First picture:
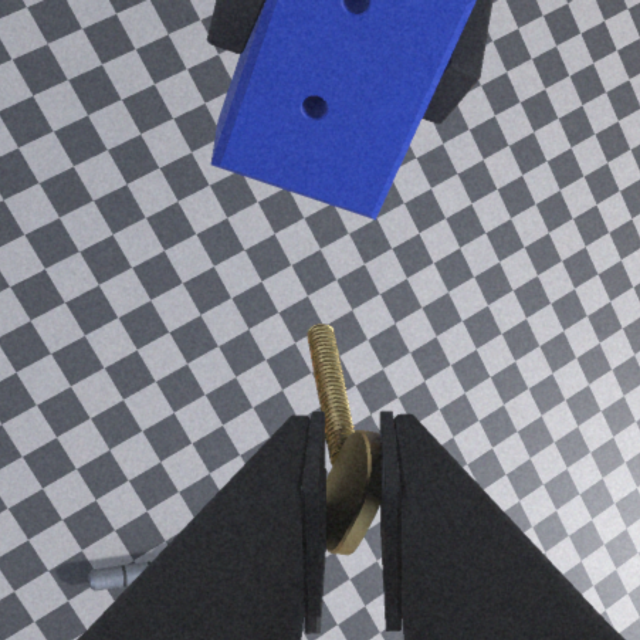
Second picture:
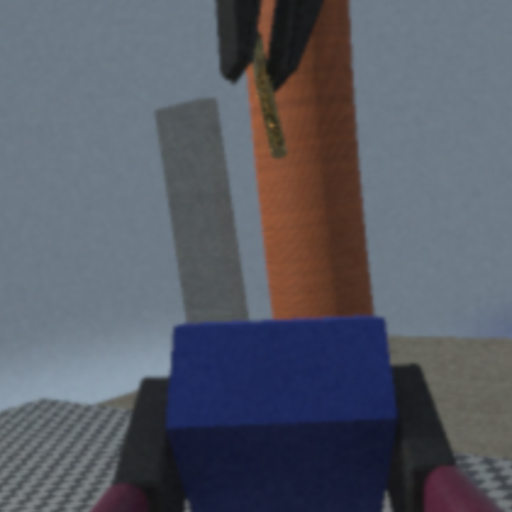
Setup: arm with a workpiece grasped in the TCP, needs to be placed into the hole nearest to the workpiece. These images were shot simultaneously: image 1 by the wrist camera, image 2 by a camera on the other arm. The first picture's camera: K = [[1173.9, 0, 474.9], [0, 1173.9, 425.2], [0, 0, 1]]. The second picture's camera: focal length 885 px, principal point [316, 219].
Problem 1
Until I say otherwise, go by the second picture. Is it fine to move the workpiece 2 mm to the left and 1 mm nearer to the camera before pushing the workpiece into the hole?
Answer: No. That move goes the wrong way. Swing the workpiece's rear end 8 degrees to the right, pivoting on its tip. Shift the workpiece 2 mm to the right and 1 mm nearer to the camera. Then guide it straight in.
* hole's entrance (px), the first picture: [314, 107]
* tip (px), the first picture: [320, 333]
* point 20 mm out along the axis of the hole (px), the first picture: [312, 165]
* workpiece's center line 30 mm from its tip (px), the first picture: [350, 486]
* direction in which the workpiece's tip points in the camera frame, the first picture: [-0.22, -0.70, 0.68]
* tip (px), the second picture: [279, 153]
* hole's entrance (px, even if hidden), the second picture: [299, 402]
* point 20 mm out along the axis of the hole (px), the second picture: [296, 311]
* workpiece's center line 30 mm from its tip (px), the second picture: [259, 67]
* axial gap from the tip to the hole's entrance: 64 mm
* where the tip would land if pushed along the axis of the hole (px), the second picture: [286, 404]
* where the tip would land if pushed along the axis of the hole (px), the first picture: [326, 115]
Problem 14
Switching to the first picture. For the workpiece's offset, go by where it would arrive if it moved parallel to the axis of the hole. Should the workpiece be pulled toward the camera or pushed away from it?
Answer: pulled
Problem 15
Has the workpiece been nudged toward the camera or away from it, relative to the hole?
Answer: Away from it
